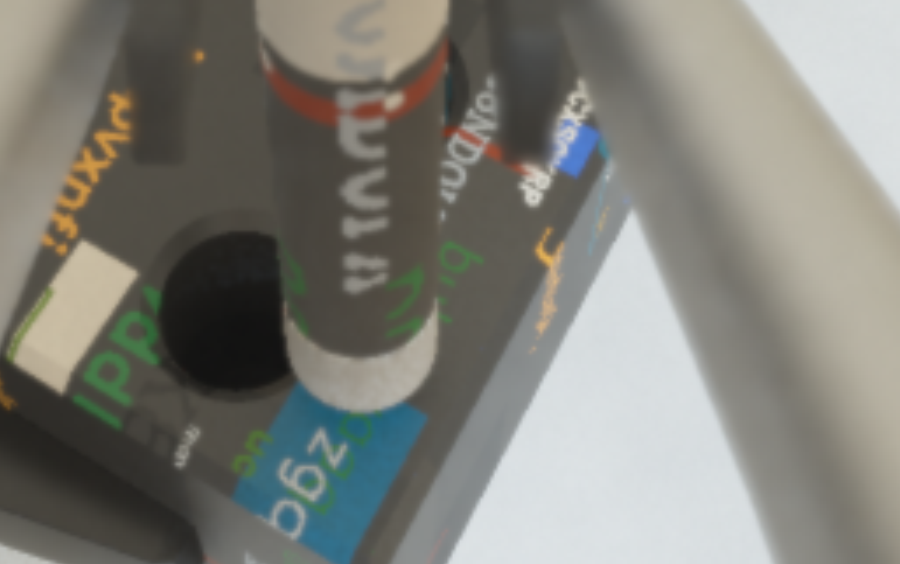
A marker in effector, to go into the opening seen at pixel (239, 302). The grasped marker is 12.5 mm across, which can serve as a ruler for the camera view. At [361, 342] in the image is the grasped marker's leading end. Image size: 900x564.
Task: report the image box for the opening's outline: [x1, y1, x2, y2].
[157, 224, 321, 384]

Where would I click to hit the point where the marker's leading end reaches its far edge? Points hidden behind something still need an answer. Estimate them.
[357, 282]

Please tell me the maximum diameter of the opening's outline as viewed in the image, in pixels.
167 px

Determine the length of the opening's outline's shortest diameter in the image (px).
158 px

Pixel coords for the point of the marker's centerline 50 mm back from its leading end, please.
[352, 10]

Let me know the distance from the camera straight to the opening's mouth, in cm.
17.9 cm

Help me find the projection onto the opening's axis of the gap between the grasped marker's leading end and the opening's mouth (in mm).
2.0 mm

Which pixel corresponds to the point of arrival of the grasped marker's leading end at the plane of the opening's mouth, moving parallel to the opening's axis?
[361, 351]

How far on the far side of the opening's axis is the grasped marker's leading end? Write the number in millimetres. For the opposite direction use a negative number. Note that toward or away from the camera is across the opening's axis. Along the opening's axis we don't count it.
-5.0

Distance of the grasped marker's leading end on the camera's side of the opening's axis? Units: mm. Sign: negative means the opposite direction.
5.0

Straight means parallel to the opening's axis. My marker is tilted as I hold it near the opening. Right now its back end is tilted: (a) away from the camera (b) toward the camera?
a

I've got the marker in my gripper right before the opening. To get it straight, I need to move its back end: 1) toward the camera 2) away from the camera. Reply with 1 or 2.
1

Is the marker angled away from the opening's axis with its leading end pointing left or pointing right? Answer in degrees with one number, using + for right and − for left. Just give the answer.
1
